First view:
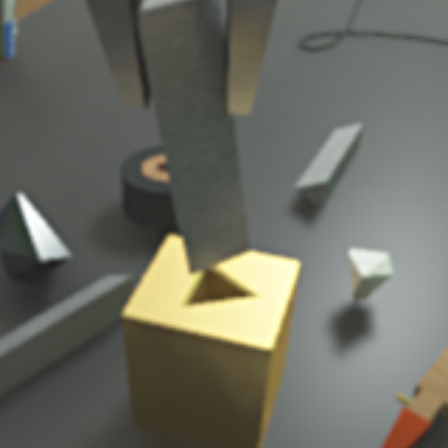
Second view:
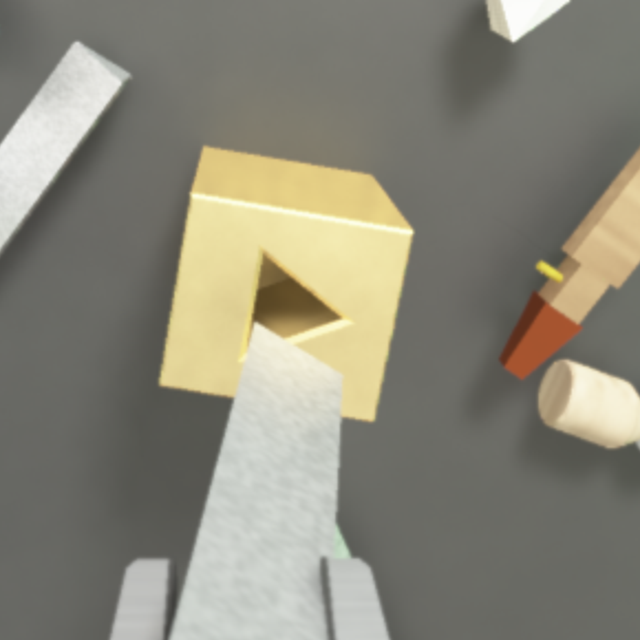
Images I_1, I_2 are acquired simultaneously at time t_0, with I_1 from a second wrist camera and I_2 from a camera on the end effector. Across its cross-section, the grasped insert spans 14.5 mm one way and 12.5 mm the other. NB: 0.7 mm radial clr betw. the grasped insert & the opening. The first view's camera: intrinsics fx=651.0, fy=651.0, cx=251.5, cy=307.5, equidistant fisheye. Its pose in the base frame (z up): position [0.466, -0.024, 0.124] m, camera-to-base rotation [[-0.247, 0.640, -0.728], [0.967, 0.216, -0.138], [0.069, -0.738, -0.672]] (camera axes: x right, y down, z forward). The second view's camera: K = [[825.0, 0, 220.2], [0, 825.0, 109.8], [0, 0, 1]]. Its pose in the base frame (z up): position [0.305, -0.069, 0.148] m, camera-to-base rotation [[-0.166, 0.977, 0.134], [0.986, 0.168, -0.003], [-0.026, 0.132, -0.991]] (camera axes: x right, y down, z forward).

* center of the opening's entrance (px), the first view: x=215, y=286
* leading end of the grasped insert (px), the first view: x=212, y=254
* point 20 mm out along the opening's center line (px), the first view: x=218, y=217
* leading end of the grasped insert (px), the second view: x=284, y=368
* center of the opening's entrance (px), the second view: x=284, y=310
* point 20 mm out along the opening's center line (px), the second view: x=291, y=365
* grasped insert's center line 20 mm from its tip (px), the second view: x=268, y=457
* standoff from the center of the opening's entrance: 12.6 mm
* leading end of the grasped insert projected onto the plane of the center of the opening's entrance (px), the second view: x=280, y=333
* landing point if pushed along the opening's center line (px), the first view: x=211, y=297
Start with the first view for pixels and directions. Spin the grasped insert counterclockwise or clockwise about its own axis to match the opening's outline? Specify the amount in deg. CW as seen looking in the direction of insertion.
10° clockwise
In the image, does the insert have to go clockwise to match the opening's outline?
Yes.
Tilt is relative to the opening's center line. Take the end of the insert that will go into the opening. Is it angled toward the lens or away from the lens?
Away from the lens
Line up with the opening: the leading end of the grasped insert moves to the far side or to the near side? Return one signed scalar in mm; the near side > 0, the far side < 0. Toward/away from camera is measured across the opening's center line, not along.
-3.8
